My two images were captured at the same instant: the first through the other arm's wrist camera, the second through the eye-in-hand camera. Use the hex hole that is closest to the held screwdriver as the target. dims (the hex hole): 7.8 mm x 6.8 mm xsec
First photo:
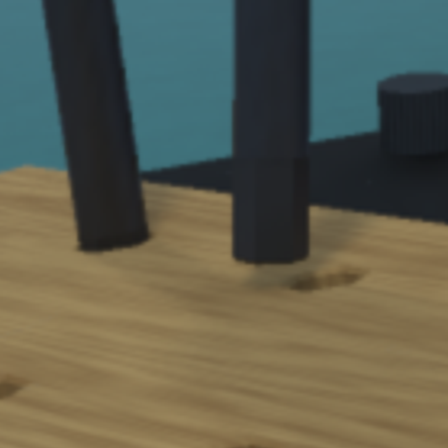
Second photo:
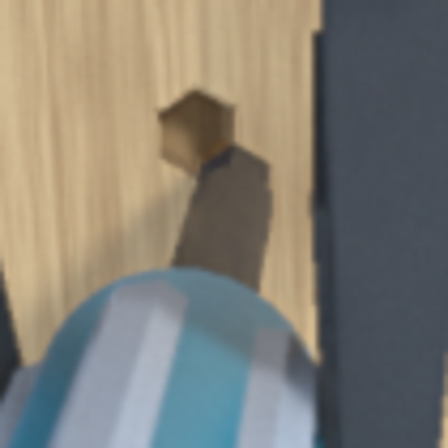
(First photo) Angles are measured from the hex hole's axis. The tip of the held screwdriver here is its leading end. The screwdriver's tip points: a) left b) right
a

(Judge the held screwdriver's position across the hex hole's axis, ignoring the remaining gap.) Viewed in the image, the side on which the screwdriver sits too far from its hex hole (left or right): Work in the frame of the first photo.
Left

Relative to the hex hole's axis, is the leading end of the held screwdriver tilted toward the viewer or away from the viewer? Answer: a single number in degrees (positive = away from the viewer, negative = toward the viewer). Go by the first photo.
-5.7

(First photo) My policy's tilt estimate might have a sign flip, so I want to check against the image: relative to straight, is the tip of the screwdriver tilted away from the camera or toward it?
The tip is tilted toward the camera.

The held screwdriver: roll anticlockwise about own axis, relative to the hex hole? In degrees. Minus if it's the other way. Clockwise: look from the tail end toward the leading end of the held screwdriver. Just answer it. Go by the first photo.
0.2

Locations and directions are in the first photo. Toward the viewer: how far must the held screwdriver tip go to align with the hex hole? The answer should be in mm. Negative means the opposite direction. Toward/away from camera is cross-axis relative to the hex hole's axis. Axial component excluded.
1.4

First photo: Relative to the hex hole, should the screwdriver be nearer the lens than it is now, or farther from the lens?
Nearer
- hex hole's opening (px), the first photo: [325, 278]
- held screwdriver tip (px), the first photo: [270, 261]
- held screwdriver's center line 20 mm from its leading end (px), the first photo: [272, 49]
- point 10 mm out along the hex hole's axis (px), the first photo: [311, 175]
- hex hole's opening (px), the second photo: [197, 135]
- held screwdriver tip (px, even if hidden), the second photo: [237, 184]
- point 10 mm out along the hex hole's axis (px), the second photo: [210, 158]
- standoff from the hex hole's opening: 2.2 mm
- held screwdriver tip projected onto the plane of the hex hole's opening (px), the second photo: [234, 179]
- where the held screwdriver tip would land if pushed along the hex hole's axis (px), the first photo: [273, 283]

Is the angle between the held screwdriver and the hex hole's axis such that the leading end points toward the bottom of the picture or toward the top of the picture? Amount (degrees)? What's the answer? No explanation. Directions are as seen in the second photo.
up, 0.2 degrees

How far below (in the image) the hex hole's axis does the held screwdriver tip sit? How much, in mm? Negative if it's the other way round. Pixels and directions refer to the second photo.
3.8

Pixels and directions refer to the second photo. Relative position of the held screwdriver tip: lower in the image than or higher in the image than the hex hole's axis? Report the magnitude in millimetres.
lower, 3.8 mm
